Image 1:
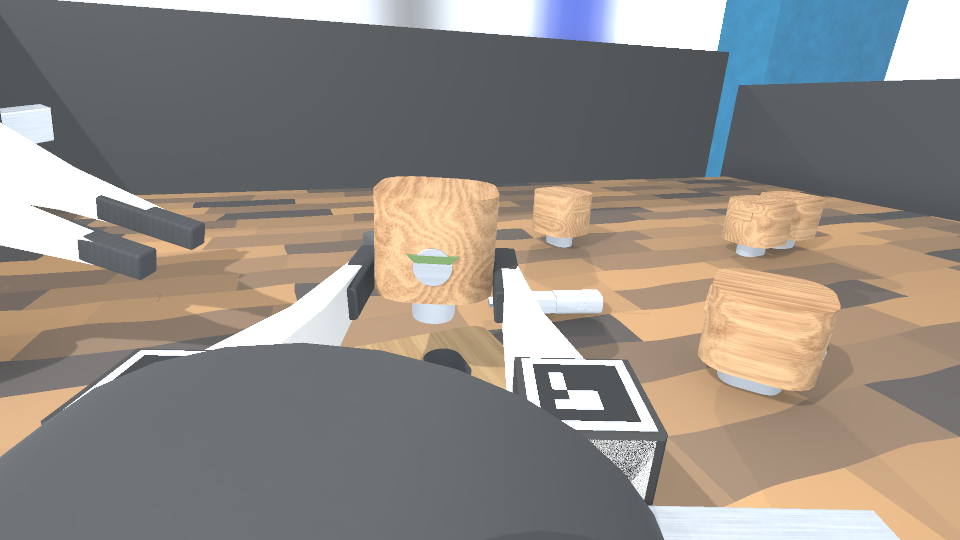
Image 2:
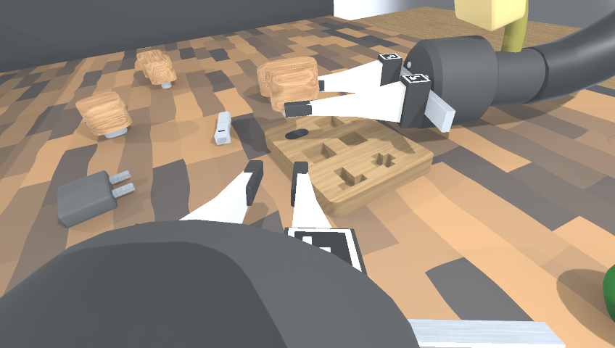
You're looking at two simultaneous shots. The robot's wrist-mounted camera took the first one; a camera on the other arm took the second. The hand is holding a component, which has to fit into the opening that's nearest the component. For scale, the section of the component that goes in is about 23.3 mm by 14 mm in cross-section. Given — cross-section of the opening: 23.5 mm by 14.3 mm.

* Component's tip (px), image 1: (434, 309)
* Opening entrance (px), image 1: (446, 364)
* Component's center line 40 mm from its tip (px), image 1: (438, 192)
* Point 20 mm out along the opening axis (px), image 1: (446, 314)
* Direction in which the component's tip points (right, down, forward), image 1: [-0.07, 0.94, 0.33]
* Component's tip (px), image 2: (296, 113)
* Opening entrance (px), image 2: (296, 133)
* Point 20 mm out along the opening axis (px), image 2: (294, 114)
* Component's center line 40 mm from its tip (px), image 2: (290, 66)
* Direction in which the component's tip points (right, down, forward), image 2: [0.10, 0.80, 0.59]
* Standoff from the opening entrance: 22.6 mm
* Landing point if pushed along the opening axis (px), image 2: (299, 136)
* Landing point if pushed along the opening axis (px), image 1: (434, 366)

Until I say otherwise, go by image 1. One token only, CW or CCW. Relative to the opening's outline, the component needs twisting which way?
CCW

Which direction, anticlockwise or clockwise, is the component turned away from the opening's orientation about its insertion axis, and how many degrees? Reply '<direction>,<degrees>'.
clockwise,22

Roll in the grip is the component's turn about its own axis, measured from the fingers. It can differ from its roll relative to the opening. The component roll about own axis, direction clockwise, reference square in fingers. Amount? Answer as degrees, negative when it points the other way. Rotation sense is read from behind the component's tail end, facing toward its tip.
-2

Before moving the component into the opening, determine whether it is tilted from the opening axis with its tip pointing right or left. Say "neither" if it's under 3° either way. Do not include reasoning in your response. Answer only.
neither

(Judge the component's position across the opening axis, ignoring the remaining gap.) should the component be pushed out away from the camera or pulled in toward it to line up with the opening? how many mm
pushed out away from the camera, 1.4 mm

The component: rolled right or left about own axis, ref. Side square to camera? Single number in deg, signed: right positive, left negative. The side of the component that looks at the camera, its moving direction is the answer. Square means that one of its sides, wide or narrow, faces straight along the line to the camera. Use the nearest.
-3

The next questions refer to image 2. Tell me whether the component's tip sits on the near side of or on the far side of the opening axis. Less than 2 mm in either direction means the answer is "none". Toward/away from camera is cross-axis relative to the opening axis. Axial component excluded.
Near side

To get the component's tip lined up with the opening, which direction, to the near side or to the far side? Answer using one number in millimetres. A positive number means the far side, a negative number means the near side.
4.2
